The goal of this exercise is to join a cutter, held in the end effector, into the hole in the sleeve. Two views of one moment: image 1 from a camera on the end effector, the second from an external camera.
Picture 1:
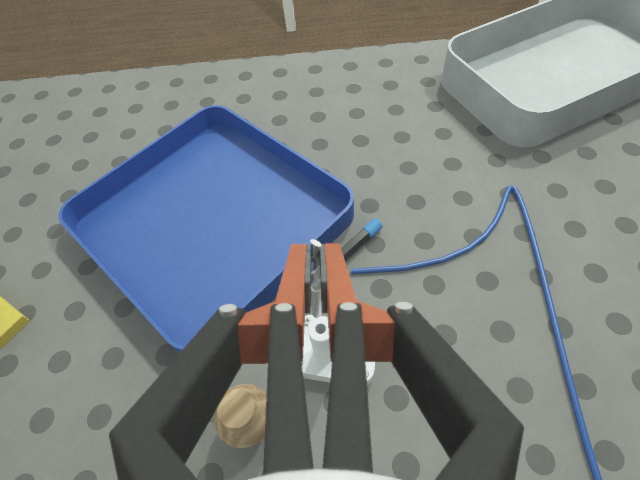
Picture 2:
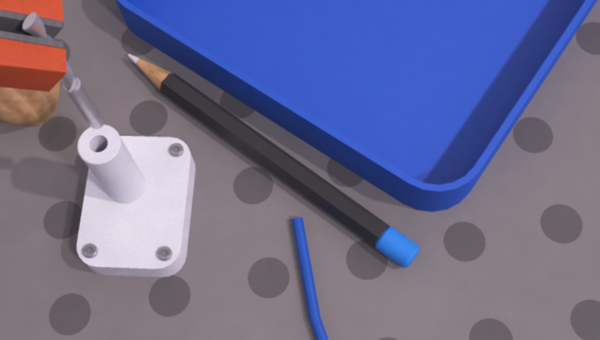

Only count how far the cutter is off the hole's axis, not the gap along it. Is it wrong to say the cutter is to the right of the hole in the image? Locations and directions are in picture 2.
No

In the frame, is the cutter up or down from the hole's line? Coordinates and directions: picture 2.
It's up from the line in the frame.

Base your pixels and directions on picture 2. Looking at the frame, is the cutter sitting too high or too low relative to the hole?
Too high

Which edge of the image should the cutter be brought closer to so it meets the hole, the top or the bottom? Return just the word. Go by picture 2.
bottom

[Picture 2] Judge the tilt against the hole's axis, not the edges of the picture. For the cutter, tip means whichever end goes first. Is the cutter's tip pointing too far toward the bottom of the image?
No

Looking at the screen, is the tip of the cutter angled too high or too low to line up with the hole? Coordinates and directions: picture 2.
Too high

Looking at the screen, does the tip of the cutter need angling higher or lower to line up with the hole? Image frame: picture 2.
Lower

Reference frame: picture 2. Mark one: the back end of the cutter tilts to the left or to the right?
right

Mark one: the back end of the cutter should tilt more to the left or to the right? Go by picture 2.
left
